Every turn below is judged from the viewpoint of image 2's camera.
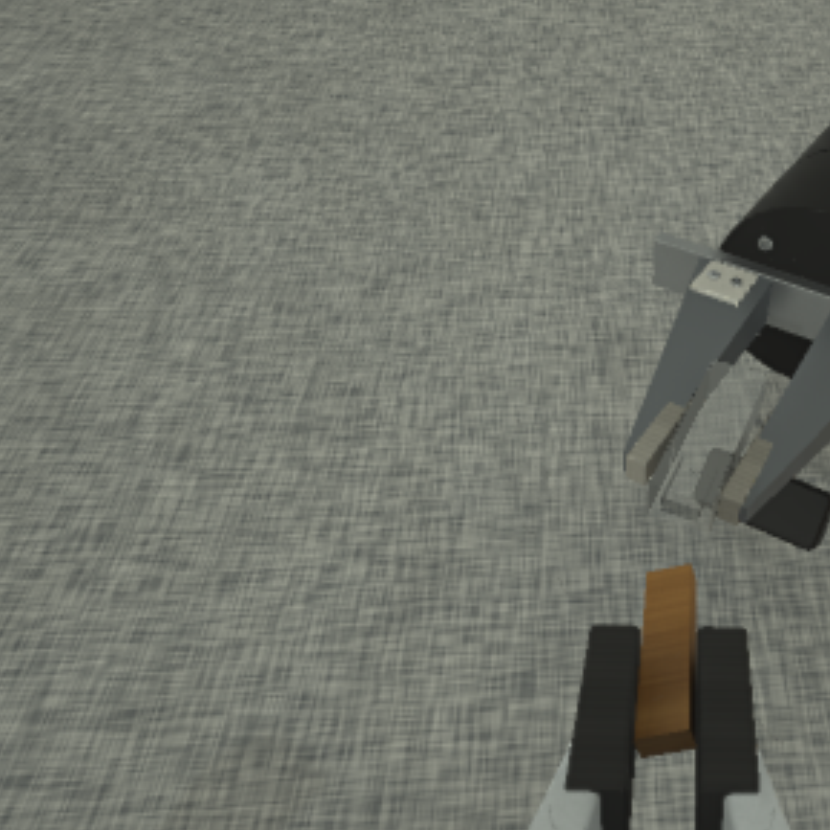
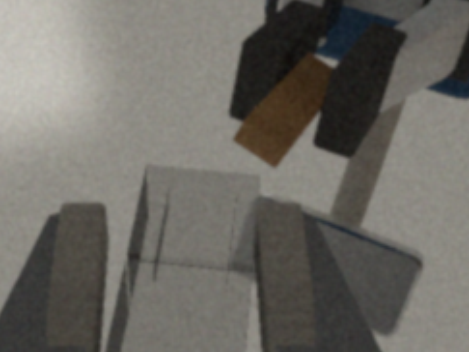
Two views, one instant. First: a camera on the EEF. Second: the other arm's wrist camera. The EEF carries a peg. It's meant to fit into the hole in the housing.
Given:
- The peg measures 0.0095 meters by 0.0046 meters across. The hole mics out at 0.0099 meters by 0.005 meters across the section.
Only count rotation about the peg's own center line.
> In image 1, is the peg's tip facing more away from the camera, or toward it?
away
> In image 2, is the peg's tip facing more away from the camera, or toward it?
toward
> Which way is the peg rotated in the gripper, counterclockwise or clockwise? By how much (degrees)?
clockwise, 16 degrees
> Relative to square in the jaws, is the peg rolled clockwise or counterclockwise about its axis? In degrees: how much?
clockwise, 16 degrees
